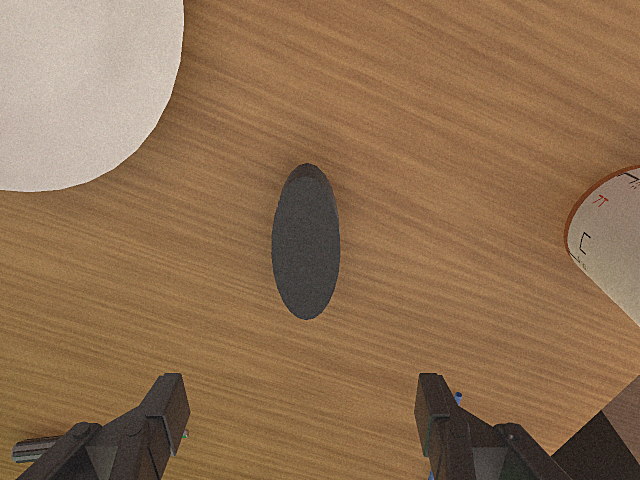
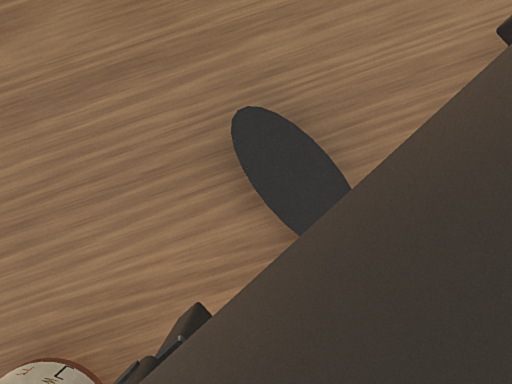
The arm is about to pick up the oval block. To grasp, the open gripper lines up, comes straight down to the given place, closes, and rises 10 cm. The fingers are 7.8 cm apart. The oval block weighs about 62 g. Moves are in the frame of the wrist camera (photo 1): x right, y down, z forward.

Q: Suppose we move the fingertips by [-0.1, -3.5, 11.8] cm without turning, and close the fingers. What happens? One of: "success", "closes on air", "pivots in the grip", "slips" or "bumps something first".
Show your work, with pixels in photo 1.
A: Open fingertips: [244, 267] and [369, 267]
Their height above the table: 1.0 cm
Way in: clear.
The fingers overlap it by 1.3 cm from their tips.
Width at the pads: 3.8 cm
Once gripped, the pads press on it head-on.
Weight: about 62 g
Center of mass: [306, 245], 1.7 cm horizontally from the middle of where it's gripped
The pads can hold that.
Answer: success

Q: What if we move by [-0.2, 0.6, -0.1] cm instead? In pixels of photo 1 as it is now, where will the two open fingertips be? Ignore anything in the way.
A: [180, 412] and [412, 413]

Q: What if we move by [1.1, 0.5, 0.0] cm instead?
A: [218, 408] and [448, 409]

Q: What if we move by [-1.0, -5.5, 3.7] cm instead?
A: [192, 234] and [373, 232]
